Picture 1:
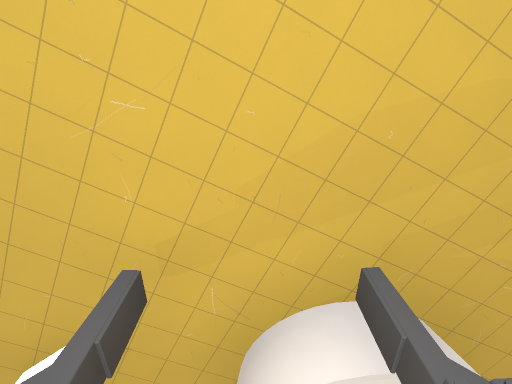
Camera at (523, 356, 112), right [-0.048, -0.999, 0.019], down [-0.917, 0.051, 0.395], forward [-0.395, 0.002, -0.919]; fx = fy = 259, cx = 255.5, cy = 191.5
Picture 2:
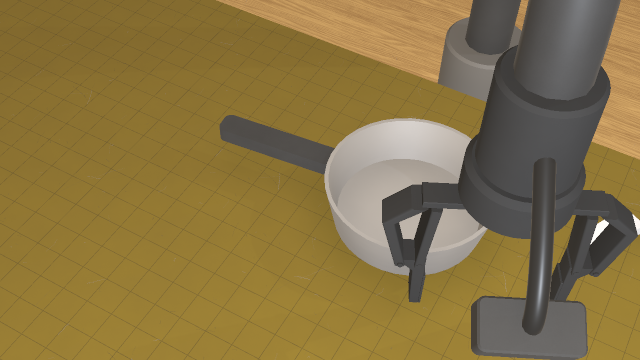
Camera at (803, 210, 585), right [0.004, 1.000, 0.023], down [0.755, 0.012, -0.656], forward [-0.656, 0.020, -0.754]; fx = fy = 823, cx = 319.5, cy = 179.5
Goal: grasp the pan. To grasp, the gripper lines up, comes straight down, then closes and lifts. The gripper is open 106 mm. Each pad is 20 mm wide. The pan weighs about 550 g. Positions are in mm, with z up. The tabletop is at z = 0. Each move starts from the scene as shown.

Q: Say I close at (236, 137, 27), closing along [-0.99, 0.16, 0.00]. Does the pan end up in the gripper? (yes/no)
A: no

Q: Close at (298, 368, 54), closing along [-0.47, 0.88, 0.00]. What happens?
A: The fingers miss it, and close on air.
